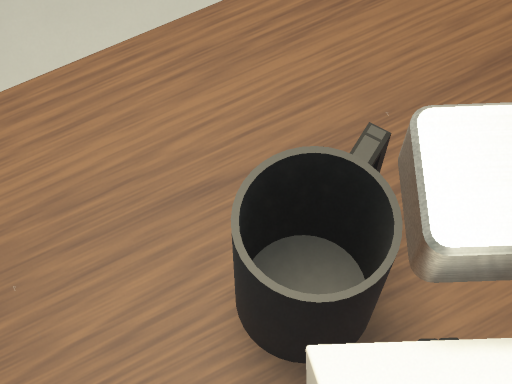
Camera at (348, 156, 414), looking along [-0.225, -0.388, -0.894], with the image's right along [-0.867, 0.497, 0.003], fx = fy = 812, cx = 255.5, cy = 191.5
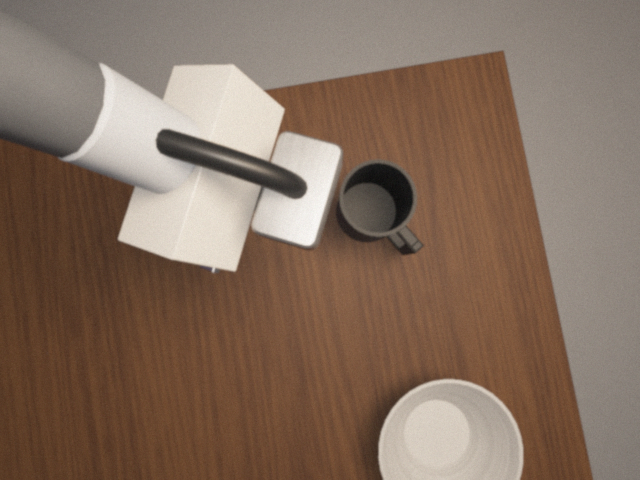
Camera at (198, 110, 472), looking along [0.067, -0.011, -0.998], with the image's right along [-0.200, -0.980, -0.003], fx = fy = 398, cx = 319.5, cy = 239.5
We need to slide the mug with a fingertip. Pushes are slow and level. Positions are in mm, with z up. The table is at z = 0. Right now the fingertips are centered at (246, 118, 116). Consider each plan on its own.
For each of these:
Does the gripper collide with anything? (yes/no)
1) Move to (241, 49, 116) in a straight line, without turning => no
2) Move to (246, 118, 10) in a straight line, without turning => no
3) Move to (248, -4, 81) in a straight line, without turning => yes
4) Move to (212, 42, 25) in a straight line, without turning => yes
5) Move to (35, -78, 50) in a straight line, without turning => no
